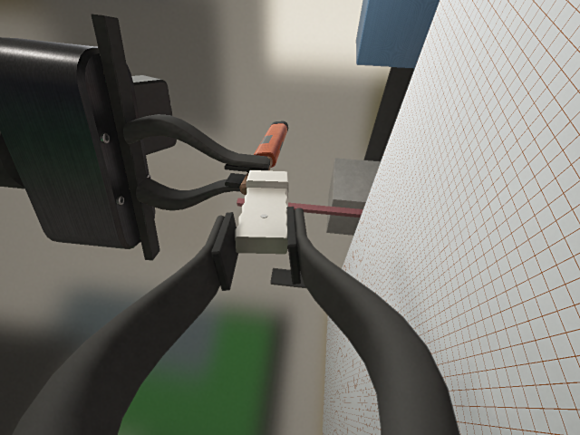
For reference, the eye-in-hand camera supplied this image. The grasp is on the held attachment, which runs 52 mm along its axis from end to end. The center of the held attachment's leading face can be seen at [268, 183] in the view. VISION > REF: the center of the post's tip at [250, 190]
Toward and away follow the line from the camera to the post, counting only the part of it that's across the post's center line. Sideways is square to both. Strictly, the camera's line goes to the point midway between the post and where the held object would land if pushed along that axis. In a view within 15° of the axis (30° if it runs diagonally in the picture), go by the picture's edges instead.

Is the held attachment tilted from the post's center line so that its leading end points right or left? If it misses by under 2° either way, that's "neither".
Left

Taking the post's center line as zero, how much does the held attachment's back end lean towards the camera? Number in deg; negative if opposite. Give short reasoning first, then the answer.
If it were straight, the held attachment would be seen about 26° from end-on
It's seen about 22° from end-on
Its back end leans 26 - 22 = 4° closer to the camera, so its leading end points farther from the camera
Answer: 4

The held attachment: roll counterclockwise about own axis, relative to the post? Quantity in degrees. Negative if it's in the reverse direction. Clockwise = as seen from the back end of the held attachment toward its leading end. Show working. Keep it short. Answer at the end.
Across its leading end, its midline runs from [249, 183] to [287, 184]
Matched to the post, that would run from [249, 185] to [287, 182]
So it's rolled about 8° clockwise
Answer: -8

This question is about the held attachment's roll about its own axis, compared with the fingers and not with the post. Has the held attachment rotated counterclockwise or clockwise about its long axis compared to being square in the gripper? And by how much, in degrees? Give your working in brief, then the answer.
Across its leading end, its midline runs from [249, 183] to [287, 184]
Square in the fingers, that would run from [249, 185] to [287, 182]
So it's rolled about 8° clockwise
Answer: Clockwise, 8°

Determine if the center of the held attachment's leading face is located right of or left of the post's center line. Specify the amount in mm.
Right, 7.2 mm

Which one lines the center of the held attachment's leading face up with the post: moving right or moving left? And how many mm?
Left, 7.2 mm

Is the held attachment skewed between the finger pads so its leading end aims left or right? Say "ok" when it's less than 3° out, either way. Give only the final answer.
ok

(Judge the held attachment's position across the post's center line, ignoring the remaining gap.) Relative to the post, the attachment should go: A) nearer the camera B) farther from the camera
B

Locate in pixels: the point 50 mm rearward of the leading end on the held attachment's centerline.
[262, 241]

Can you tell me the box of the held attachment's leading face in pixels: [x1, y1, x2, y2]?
[249, 169, 288, 197]

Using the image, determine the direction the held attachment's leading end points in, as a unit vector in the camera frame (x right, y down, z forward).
[-0.03, -0.47, 0.88]

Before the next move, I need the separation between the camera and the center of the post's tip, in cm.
14.1 cm

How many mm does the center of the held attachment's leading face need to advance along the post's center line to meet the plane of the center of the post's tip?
1.3 mm

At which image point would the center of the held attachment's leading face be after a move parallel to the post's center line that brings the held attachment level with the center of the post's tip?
[269, 182]
